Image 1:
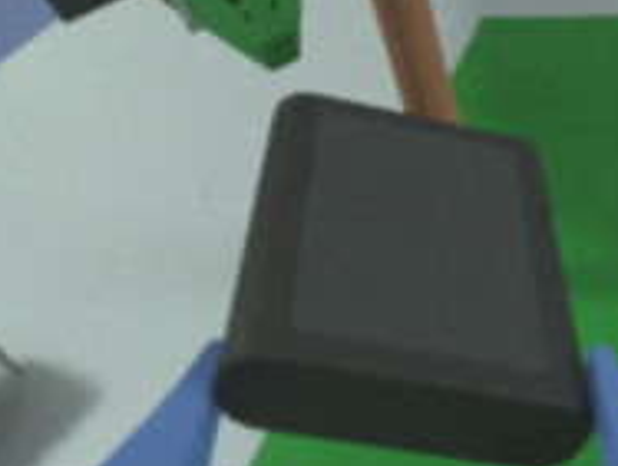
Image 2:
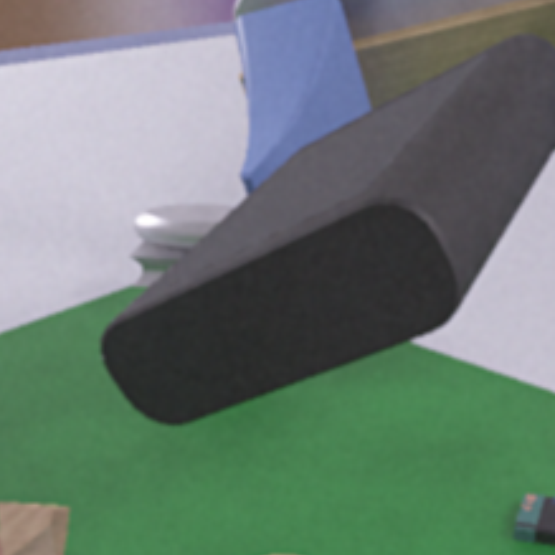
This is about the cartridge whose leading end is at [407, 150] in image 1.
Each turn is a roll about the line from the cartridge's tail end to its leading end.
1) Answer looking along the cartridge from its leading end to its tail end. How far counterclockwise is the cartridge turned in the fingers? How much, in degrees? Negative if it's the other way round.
14
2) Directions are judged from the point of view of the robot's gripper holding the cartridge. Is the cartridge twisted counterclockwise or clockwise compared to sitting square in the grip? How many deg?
14° clockwise
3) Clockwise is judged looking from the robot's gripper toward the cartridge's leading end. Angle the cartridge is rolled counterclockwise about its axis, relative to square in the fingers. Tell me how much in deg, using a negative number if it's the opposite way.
-14
